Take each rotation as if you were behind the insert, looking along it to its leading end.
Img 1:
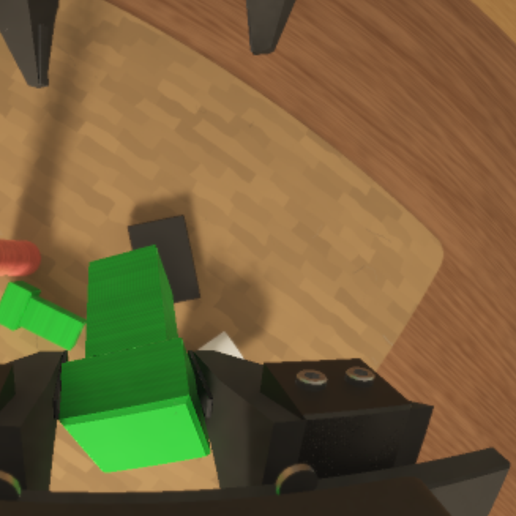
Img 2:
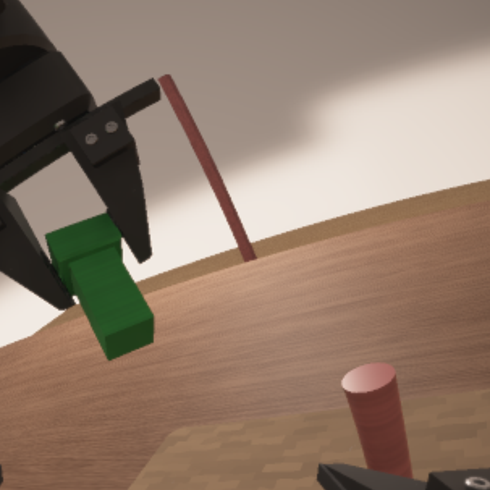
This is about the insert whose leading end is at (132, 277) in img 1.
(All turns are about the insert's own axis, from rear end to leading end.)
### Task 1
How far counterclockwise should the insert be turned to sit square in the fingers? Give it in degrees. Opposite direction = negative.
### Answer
-19.1

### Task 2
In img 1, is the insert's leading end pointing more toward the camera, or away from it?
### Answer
away

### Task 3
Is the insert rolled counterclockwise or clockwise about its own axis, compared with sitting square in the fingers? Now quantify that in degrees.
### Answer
19.1 degrees counterclockwise
